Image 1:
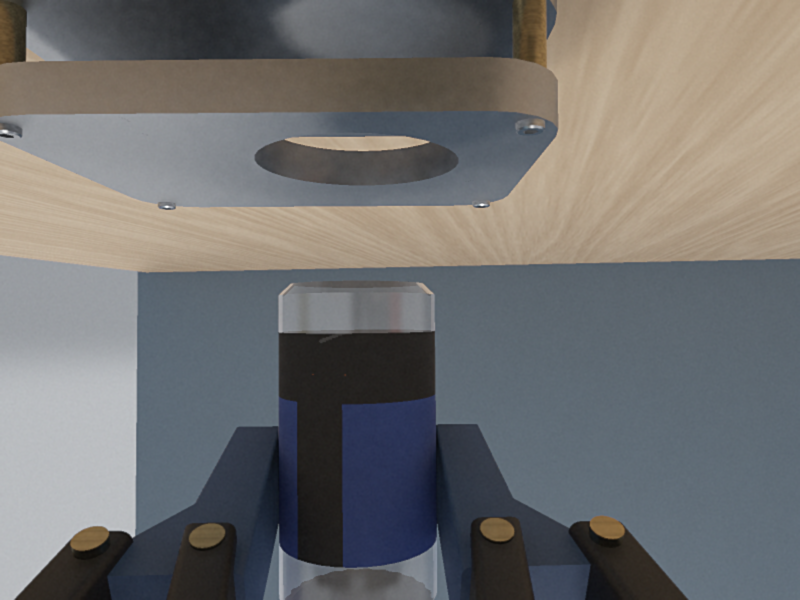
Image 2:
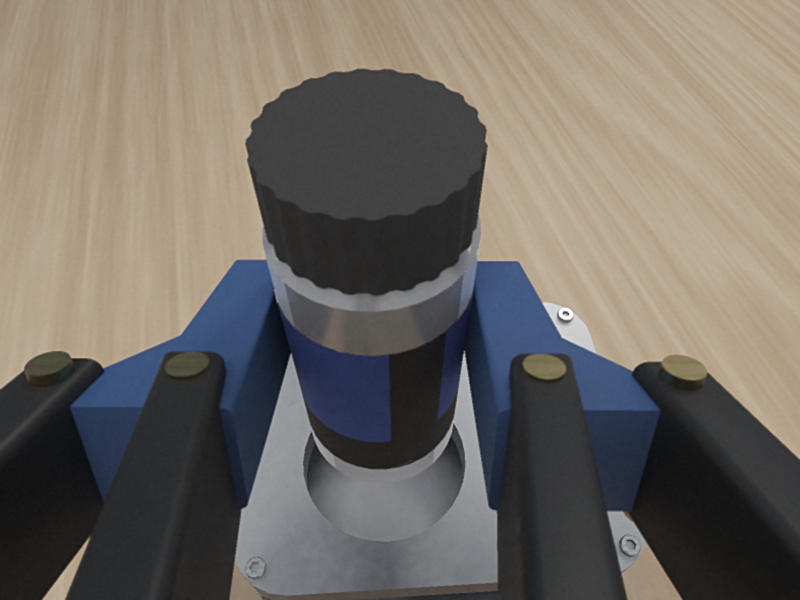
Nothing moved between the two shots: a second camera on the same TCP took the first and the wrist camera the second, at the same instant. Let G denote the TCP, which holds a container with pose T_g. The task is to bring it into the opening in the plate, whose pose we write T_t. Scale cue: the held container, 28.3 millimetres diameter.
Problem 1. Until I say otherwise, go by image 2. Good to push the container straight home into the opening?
Yes. It's lined up and straight, so push it straight in.
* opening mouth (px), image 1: (357, 163)
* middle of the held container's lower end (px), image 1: (357, 284)
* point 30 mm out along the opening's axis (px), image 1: (357, 323)
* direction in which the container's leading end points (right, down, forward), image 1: [-0.01, -1.00, 0.03]
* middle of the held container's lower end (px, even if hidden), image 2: (382, 418)
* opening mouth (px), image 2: (384, 457)
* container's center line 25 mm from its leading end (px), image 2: (378, 350)
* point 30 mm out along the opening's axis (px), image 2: (381, 394)
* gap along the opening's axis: 22.8 mm
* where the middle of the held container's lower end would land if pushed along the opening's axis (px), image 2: (384, 463)
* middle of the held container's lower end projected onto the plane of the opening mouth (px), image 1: (357, 161)

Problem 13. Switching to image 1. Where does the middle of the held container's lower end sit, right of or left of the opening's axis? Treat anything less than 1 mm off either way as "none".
none
